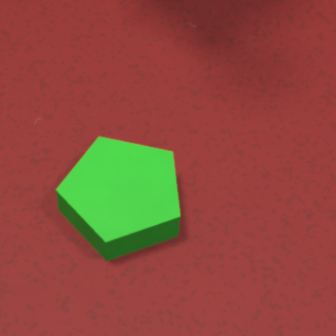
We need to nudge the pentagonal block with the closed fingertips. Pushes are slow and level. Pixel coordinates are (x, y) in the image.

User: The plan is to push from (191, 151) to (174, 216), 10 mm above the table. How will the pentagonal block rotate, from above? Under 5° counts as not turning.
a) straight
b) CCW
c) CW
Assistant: c
